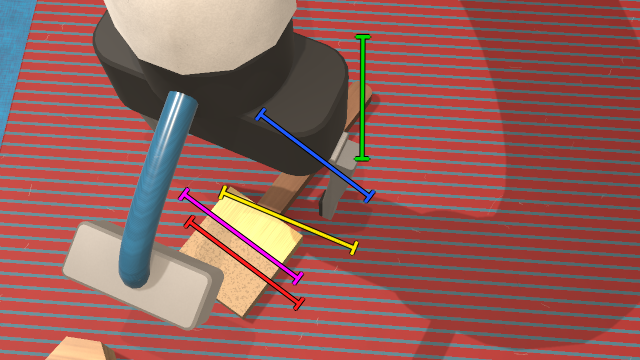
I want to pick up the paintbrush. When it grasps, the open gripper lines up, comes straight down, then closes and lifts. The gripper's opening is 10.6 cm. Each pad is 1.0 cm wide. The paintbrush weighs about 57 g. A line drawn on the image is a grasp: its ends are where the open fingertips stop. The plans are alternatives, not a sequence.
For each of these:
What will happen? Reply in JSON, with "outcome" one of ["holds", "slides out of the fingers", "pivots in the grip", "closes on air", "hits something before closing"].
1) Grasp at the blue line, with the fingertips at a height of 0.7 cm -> {"outcome": "holds"}
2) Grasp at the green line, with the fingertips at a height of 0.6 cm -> {"outcome": "slides out of the fingers"}
